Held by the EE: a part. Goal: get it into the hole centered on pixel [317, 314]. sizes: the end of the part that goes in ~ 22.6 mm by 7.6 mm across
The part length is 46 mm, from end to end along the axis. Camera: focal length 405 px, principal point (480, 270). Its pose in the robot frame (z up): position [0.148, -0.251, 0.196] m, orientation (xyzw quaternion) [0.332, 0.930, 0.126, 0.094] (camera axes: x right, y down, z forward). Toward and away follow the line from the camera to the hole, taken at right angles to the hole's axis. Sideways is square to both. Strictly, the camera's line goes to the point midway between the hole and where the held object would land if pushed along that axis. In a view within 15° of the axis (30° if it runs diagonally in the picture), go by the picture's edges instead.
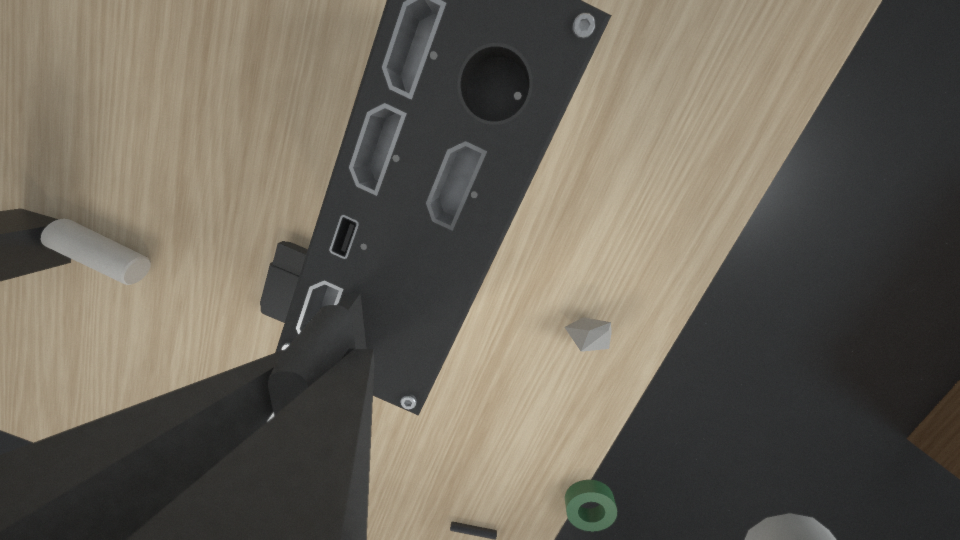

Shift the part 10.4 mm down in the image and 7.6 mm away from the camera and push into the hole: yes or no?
No. That move goes the wrong way. Swing the part's back end 5.4° up in the image and 2.1° away from the camera, pivoting on its leading end. Turn it 24.1° clockwise, as seen from its back end. Shift the part 10.4 mm up in the image and 7.6 mm away from the camera. Then push it straight in.
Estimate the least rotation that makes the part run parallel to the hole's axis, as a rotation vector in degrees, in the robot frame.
[5, 2, 0]
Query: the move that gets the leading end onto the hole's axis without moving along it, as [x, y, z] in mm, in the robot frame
[8.1, -10.0, 0.0]
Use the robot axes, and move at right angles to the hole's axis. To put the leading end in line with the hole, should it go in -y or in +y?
-y
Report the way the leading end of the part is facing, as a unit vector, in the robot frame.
[0.04, -0.09, -0.99]
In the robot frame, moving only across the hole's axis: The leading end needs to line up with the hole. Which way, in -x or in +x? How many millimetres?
8.1 mm +x
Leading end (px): (352, 323)
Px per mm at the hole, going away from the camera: 2.5
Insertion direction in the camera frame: [0.09, -0.30, 0.95]
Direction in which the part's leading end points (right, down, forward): [0.00, -0.34, 0.94]
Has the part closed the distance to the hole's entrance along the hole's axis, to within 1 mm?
Yes
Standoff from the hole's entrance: 1.0 mm
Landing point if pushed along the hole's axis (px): (353, 322)
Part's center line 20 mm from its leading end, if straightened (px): (325, 352)
